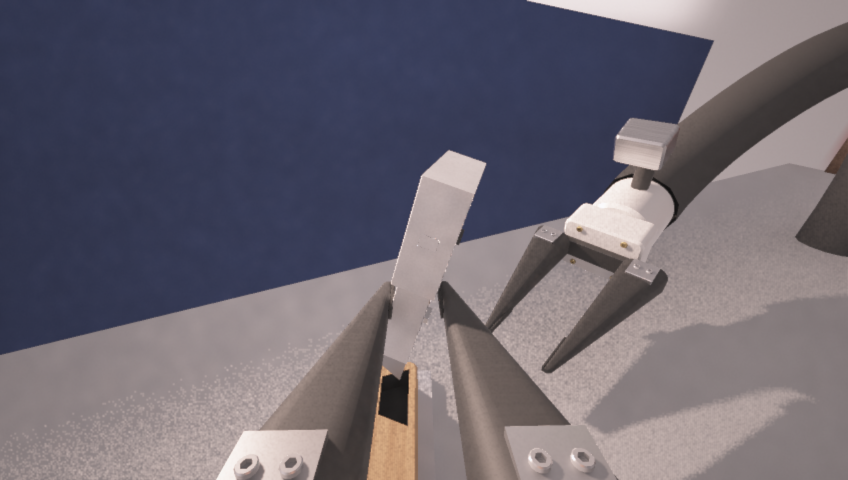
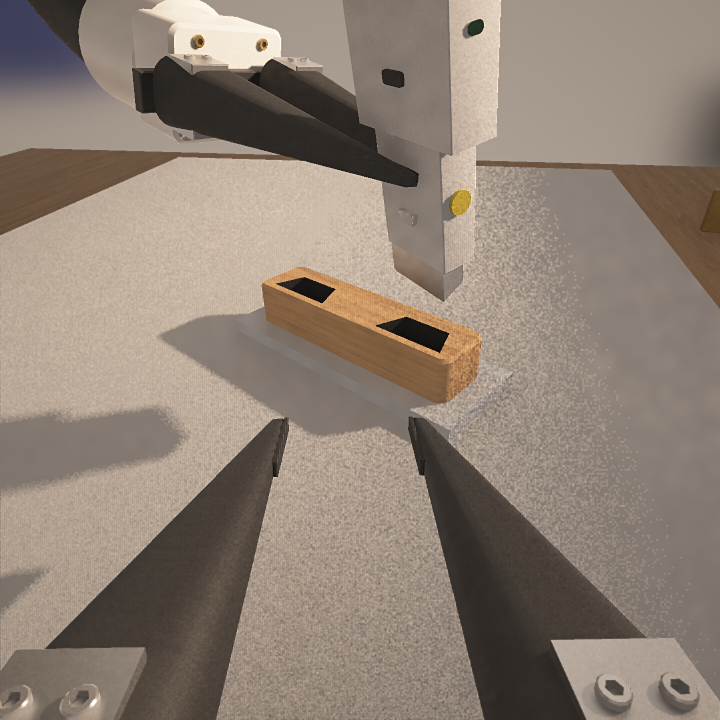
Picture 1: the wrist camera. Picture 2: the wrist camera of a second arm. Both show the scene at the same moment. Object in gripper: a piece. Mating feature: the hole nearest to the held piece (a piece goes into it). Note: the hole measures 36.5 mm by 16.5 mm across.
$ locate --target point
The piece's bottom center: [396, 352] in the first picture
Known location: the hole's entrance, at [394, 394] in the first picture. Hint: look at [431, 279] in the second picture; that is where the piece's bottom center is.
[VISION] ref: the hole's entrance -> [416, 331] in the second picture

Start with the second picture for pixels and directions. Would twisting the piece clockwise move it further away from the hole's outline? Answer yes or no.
Yes

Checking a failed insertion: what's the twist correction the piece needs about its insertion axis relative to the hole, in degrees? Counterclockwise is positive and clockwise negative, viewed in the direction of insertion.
16°

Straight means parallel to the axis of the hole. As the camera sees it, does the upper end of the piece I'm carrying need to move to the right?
Yes

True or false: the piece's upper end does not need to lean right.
false

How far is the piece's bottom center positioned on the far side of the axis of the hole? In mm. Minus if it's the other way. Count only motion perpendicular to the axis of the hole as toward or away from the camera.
-3.5

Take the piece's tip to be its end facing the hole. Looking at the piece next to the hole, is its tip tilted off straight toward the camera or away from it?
Its tip is tilted off away from the camera.

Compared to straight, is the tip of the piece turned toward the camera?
No

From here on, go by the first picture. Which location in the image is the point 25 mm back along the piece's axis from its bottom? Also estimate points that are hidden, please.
[407, 319]

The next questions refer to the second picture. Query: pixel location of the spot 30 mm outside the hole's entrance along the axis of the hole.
[419, 270]

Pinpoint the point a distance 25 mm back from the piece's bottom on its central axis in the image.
[428, 224]

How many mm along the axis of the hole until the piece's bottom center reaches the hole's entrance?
27.7 mm

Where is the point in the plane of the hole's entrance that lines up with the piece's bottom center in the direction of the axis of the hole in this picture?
[427, 336]

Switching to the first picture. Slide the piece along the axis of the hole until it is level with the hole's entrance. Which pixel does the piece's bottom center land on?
[394, 385]

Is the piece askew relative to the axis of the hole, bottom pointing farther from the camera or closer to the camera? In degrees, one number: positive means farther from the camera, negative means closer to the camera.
0
